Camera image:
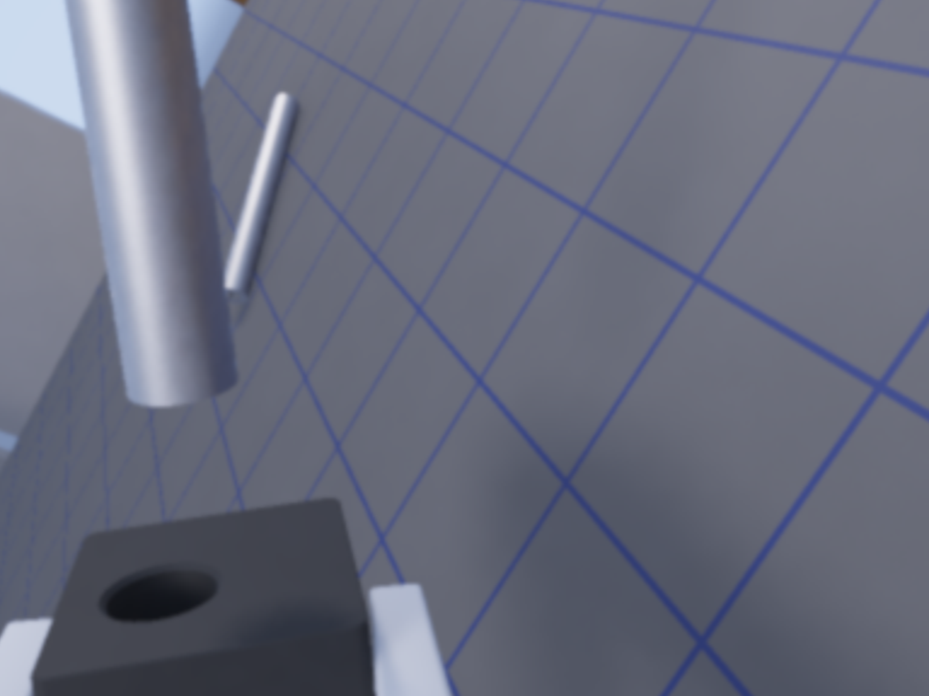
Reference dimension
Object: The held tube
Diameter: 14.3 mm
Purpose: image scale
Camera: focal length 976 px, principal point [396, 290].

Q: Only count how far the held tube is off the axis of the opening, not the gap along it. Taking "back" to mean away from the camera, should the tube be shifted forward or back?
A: forward
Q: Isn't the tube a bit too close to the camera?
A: No
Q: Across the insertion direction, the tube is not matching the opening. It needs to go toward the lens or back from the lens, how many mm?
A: Toward the lens, 2.9 mm.
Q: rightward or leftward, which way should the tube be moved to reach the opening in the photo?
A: leftward
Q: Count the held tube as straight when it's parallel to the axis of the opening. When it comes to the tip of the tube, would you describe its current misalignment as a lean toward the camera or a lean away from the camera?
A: Away
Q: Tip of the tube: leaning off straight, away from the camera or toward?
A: Away
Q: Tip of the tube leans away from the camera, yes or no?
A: Yes
